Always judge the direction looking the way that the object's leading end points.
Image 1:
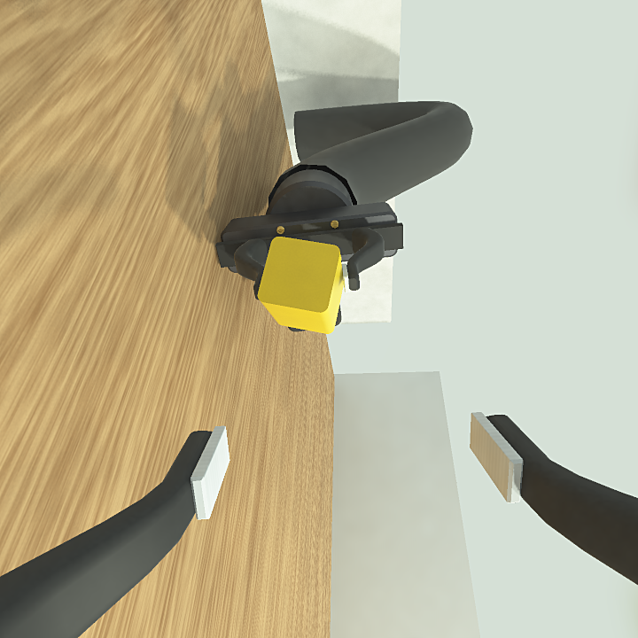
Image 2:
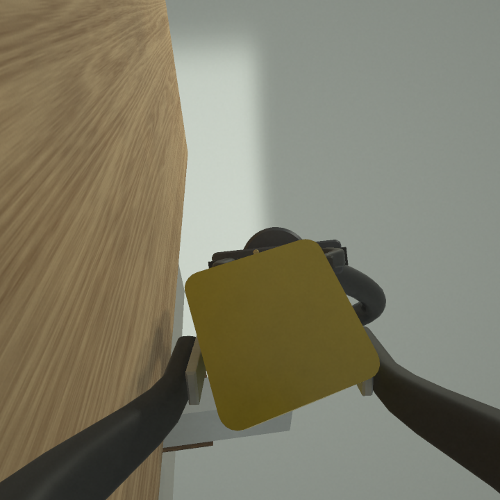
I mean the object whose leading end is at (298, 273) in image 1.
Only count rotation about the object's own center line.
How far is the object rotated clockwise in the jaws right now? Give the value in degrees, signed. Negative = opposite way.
-17
